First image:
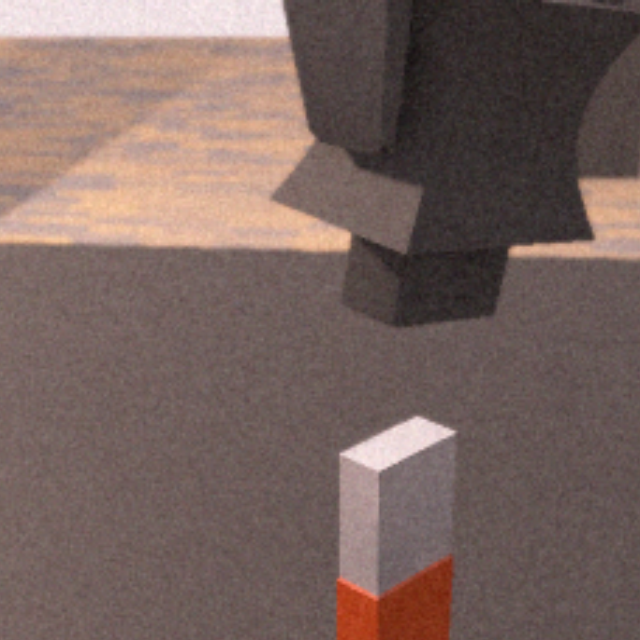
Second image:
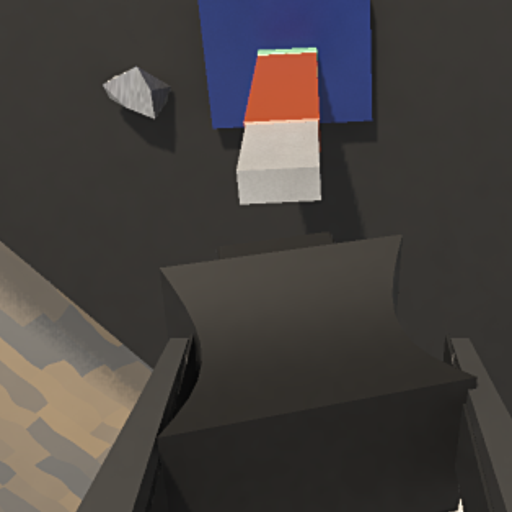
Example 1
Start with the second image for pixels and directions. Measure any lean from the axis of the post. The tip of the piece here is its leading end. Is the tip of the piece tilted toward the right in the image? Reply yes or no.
no

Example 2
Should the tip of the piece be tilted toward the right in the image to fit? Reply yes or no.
yes

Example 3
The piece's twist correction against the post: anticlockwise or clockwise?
The twist correction is anticlockwise.

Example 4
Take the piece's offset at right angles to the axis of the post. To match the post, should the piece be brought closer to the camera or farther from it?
Closer

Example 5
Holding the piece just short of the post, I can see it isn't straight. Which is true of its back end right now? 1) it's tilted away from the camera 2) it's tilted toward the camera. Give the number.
1
